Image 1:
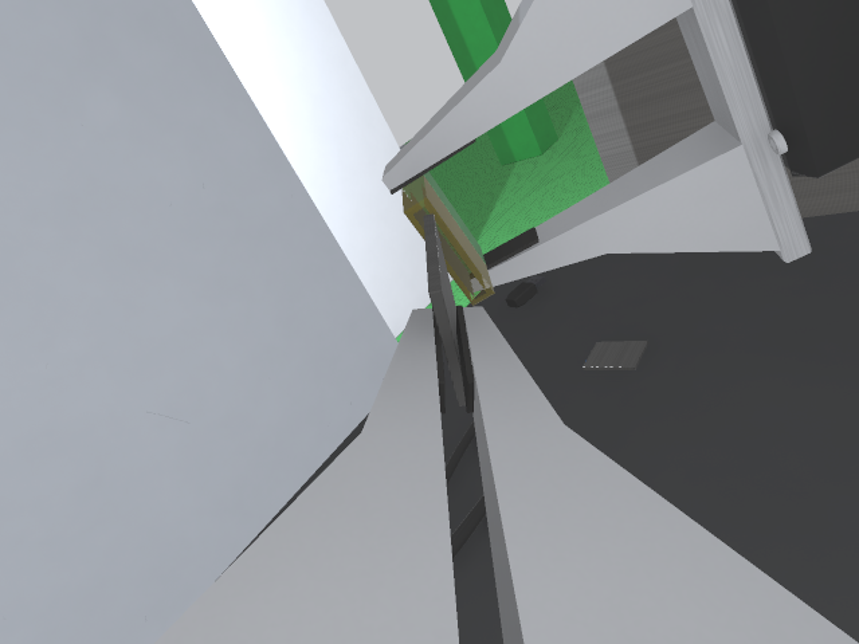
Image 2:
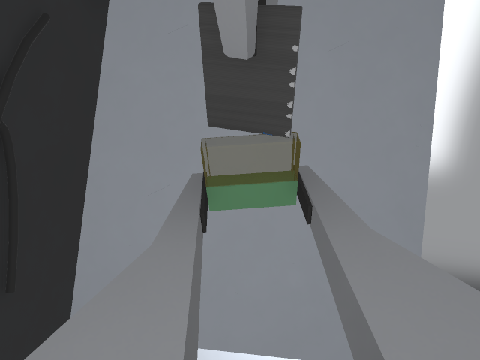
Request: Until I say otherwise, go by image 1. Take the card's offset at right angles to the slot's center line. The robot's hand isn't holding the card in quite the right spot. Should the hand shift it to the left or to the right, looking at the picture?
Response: It should shift it to the right.
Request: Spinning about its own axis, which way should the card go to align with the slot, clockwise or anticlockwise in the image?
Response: It should go anticlockwise.
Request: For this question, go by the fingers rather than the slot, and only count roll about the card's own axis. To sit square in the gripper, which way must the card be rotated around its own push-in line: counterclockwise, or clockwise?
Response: It must be rotated clockwise, by 11.8 degrees.
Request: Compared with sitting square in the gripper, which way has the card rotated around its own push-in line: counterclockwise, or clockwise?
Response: It has rotated counterclockwise, by 11.8 degrees.
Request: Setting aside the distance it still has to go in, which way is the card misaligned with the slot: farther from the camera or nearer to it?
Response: Farther
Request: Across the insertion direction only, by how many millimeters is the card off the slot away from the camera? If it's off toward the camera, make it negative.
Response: +1 mm
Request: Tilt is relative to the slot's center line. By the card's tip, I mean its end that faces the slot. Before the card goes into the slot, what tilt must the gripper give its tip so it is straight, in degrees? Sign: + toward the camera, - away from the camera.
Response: +1.6°
